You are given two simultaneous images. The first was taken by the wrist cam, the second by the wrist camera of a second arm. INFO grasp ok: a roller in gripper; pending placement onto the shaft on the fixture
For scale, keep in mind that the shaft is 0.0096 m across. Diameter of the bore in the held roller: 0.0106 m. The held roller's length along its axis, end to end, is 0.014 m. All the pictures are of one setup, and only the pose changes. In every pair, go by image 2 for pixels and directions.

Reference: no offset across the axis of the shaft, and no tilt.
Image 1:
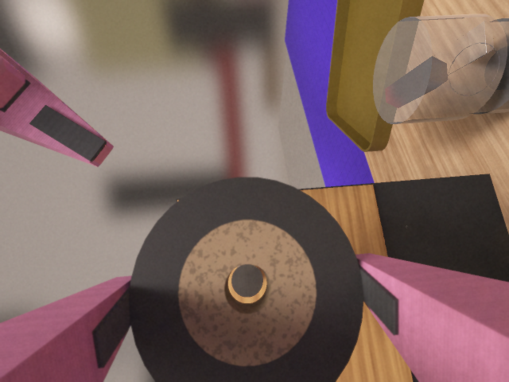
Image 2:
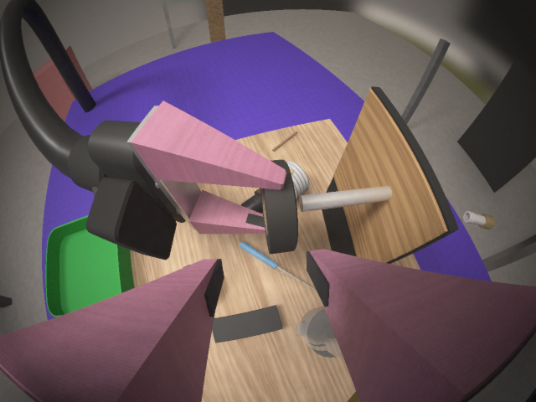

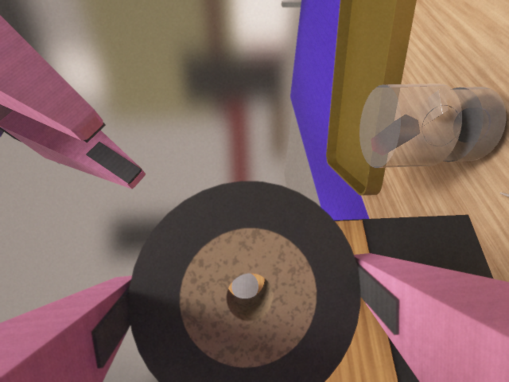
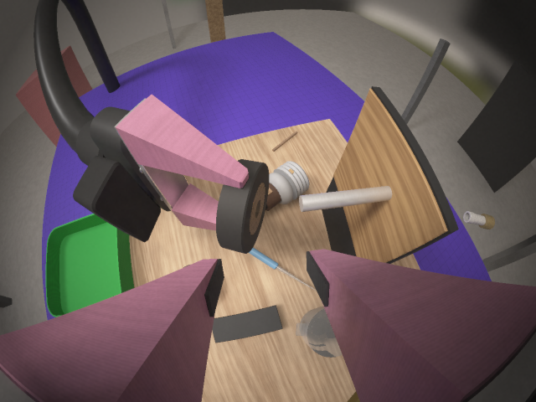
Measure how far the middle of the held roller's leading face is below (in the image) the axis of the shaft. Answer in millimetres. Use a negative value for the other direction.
0.2

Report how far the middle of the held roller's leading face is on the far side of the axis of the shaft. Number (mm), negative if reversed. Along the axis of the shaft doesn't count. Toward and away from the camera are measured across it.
0.2

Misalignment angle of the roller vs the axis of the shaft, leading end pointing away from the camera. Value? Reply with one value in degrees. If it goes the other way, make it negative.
-13

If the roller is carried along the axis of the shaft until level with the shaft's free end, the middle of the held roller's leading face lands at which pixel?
(300, 204)

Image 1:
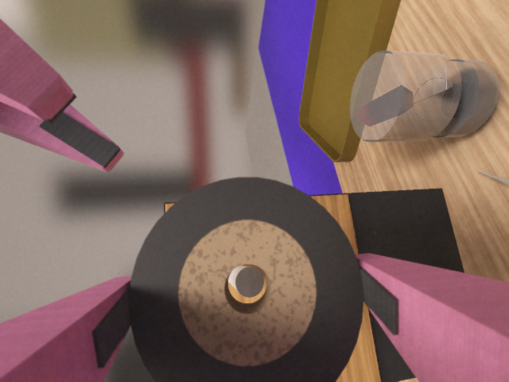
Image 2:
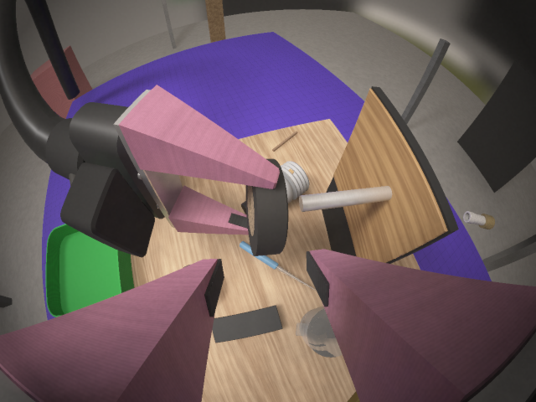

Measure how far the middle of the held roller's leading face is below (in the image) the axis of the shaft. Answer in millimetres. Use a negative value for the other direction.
-0.1

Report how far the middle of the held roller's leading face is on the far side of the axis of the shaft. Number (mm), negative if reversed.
-3.2

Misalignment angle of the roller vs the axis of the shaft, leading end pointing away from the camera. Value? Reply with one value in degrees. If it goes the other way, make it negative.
7

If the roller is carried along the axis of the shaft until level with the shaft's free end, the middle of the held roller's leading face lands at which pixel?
(302, 203)

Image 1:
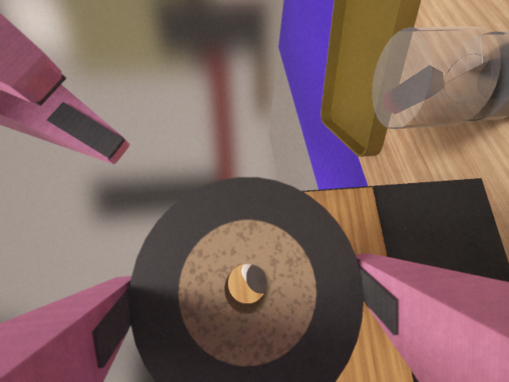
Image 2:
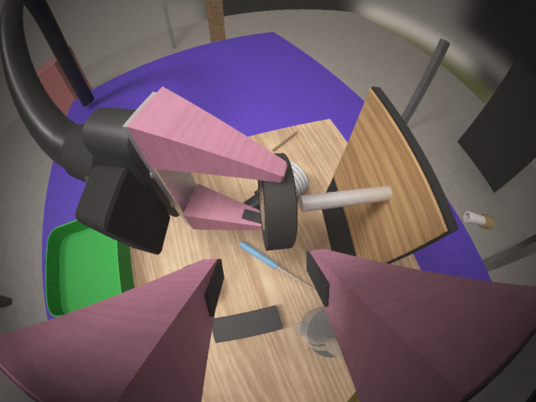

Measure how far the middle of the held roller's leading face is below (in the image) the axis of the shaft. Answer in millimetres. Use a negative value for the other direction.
-2.6

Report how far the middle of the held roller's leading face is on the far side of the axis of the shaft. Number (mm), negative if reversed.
-4.1

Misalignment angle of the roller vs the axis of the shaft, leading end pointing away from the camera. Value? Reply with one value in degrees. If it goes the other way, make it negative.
2

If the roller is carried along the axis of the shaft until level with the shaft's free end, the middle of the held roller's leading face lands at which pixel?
(302, 199)

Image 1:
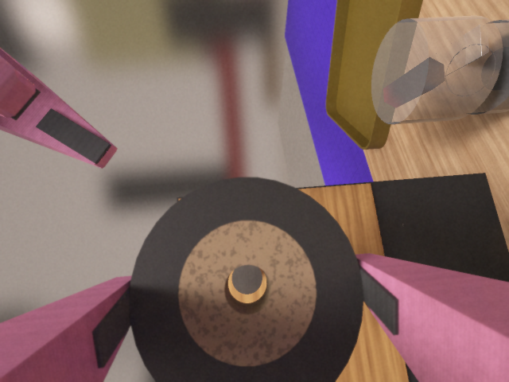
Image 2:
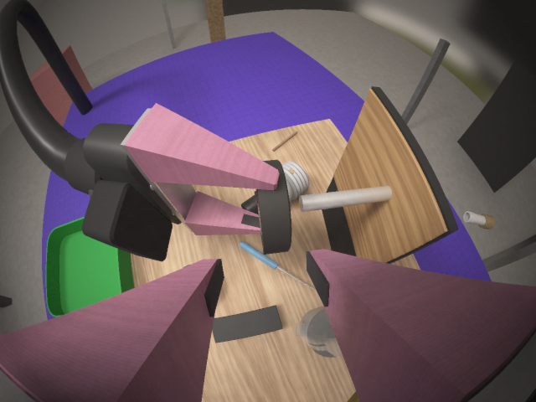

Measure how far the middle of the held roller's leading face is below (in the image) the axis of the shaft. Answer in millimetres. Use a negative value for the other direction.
-0.2

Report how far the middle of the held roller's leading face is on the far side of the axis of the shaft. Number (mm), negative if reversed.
0.1

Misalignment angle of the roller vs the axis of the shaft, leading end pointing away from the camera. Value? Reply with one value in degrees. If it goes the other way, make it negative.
0

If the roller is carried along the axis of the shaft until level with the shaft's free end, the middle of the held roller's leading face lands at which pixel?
(300, 203)

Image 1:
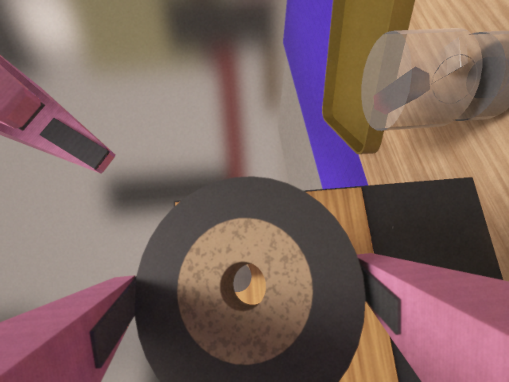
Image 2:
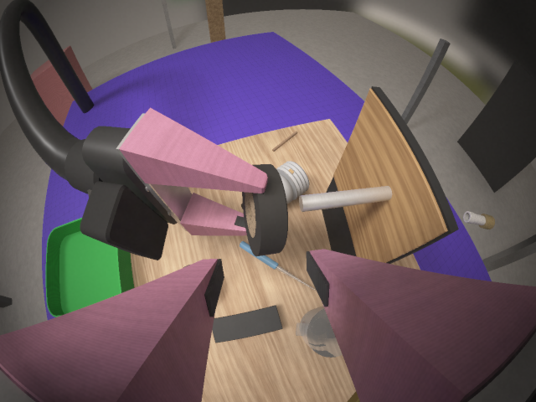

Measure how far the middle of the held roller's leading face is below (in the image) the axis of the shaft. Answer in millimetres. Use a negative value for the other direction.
1.0

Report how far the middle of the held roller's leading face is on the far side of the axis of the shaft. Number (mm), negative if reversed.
4.6

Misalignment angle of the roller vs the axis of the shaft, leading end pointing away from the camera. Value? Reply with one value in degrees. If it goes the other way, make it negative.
11

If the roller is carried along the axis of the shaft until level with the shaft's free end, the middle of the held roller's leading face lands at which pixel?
(299, 205)
